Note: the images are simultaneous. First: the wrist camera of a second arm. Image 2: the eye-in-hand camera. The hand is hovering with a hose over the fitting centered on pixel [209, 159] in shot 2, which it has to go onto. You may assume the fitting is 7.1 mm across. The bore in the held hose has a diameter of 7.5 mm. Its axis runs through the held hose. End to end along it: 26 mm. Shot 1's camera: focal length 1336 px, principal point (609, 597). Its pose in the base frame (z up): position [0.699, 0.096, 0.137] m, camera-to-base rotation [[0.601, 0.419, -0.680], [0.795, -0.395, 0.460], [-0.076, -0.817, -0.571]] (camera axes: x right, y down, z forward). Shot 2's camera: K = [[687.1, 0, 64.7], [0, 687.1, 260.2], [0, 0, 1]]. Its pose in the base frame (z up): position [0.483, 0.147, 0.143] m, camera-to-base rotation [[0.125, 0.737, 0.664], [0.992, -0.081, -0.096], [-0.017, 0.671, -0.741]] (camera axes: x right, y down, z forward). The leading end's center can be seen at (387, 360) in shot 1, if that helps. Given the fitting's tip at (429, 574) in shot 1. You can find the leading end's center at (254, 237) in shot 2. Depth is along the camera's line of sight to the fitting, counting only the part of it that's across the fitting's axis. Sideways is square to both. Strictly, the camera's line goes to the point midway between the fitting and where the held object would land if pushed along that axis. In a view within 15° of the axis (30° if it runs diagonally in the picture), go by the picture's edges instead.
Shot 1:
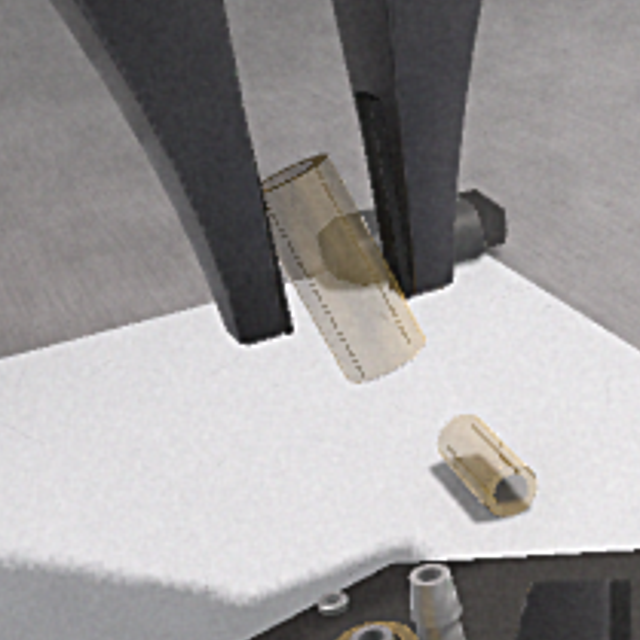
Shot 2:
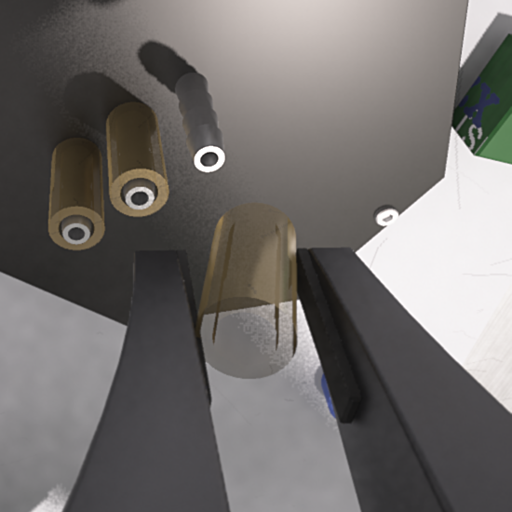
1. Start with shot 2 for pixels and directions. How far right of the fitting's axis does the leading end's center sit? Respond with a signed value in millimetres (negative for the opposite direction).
4
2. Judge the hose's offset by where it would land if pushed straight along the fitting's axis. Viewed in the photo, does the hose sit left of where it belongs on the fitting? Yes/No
No
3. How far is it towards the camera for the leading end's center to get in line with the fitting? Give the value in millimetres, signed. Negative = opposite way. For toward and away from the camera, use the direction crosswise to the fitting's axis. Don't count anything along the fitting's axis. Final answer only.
-5
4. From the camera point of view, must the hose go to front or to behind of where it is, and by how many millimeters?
To behind, 5 mm
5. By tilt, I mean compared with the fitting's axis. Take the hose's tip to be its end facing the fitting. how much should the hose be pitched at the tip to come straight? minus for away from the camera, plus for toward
+16°
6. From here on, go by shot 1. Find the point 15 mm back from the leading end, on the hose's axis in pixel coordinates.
(330, 256)
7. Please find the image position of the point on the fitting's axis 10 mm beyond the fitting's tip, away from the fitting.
(417, 513)
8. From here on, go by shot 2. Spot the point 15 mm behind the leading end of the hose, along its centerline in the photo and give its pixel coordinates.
(249, 290)
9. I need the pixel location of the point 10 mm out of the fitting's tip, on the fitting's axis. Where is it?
(217, 191)
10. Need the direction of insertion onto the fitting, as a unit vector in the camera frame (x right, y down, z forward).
[0.02, -0.67, 0.74]
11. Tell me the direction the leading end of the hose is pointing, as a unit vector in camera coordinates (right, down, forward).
[0.27, -0.49, 0.83]
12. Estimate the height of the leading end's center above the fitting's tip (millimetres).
30
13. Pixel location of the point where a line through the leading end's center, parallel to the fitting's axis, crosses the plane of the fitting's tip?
(223, 130)
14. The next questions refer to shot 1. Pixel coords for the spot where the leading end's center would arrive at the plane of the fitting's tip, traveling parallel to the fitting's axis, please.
(422, 551)
